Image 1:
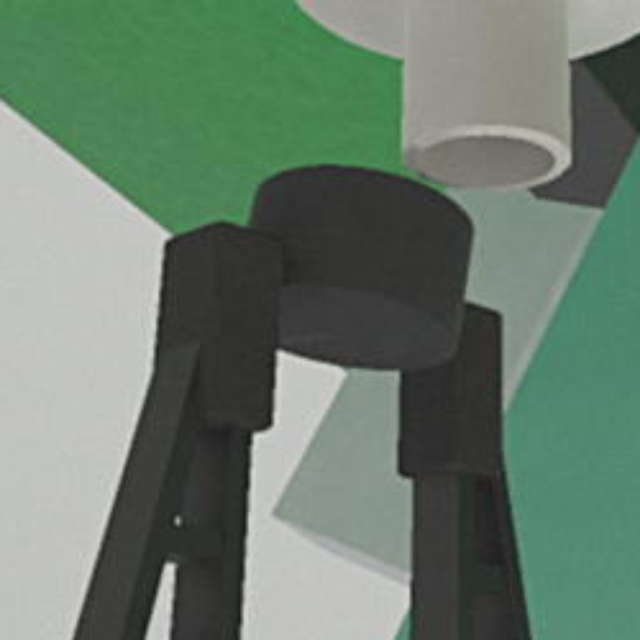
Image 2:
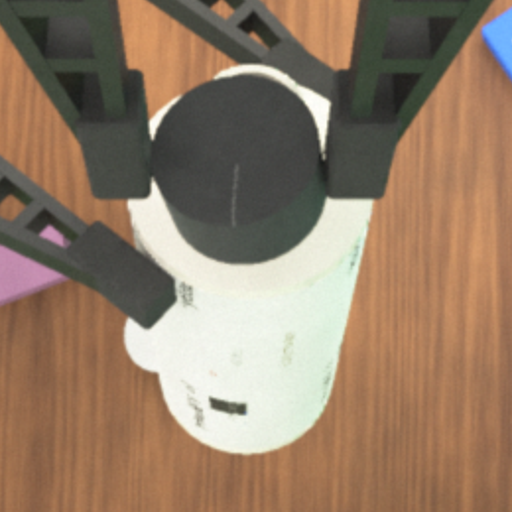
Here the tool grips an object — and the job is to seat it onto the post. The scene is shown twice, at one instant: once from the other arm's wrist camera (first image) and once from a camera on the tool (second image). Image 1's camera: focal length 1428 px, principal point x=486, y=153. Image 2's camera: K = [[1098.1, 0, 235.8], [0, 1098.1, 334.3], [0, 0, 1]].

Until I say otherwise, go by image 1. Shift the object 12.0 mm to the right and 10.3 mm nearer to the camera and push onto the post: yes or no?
No. Swing the object's rear end 8° to the right and 5° further from the camera, pivoting on its leading end. Then make that move, and push it straight on.
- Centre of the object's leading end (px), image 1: x=364, y=215
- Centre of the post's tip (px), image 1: x=486, y=162
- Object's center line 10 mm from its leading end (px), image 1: x=347, y=305
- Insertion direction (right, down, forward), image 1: [0.00, -0.92, 0.38]
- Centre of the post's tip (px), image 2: x=251, y=108
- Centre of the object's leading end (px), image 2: x=247, y=193
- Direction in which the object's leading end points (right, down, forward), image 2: [0.15, 0.35, 0.92]
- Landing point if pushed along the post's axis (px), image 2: x=247, y=199
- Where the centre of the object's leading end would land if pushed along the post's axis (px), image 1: x=365, y=197

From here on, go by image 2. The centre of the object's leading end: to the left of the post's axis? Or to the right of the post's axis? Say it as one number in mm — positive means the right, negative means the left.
-0.4
